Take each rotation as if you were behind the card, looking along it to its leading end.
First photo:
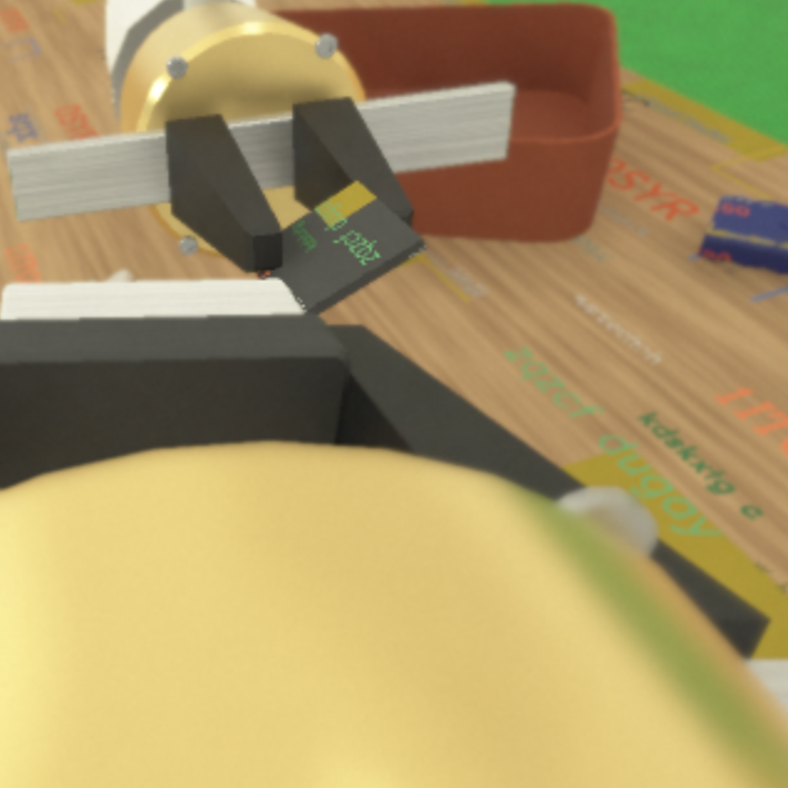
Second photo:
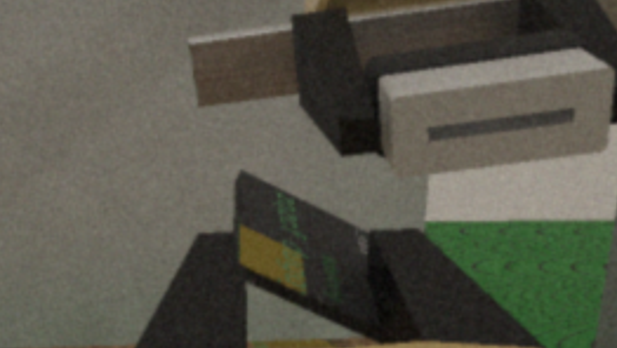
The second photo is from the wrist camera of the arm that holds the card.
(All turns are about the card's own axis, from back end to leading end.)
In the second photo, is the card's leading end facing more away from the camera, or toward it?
Away

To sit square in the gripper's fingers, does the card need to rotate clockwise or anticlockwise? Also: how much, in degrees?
Anticlockwise, 29 degrees
